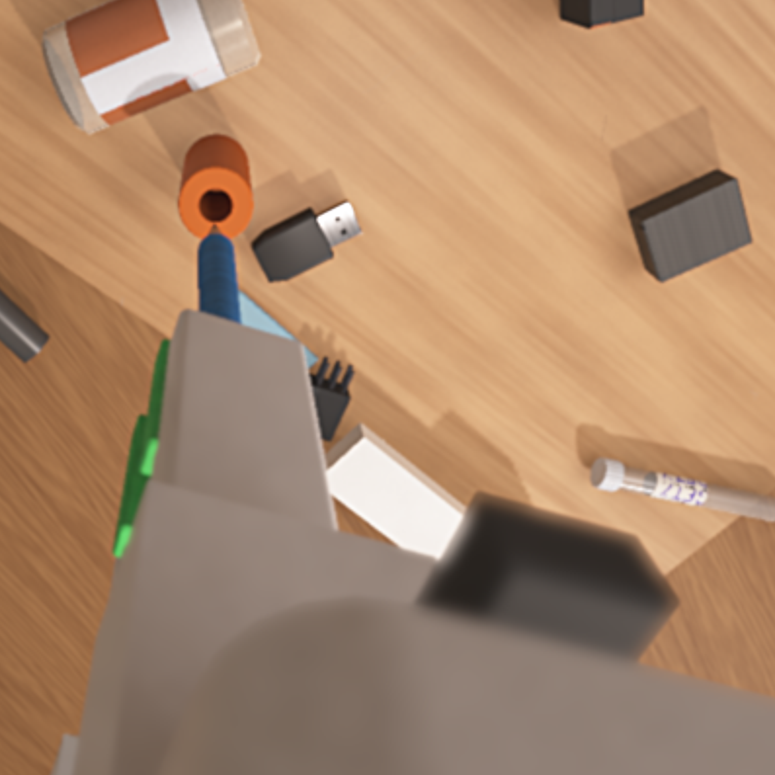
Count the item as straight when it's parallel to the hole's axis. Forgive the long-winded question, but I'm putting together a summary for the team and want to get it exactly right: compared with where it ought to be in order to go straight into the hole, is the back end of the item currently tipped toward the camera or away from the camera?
Away
